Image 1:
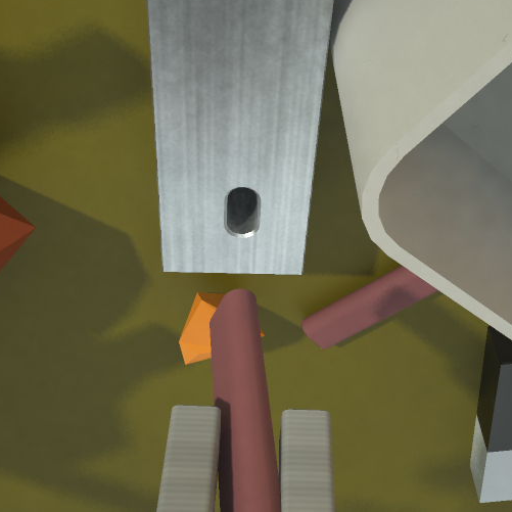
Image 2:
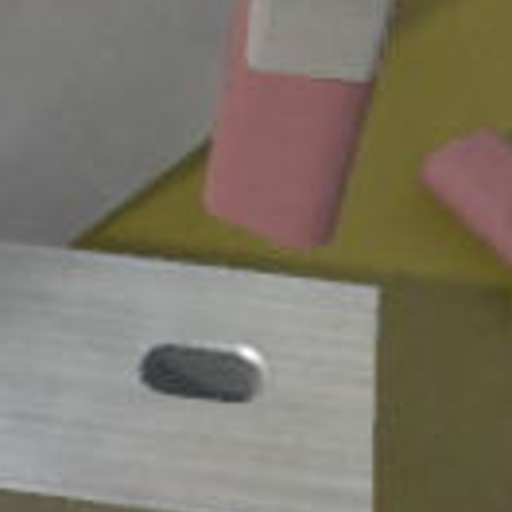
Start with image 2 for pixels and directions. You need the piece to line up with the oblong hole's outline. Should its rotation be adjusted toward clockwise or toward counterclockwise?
It should be adjusted toward counterclockwise.
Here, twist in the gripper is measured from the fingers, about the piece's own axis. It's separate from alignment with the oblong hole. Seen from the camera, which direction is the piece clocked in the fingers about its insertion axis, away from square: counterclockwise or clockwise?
clockwise
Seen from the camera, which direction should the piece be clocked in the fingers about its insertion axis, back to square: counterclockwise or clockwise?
counterclockwise
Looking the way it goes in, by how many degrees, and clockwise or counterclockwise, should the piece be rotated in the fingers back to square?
It should be rotated 22° counterclockwise back to square.
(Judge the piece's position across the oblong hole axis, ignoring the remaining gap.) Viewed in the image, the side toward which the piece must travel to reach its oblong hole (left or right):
Left
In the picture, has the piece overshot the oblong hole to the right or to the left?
It has overshot to the right.
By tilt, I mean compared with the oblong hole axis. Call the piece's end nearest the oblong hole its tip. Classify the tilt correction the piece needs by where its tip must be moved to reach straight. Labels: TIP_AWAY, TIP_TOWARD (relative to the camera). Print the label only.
TIP_AWAY
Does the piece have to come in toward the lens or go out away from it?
out
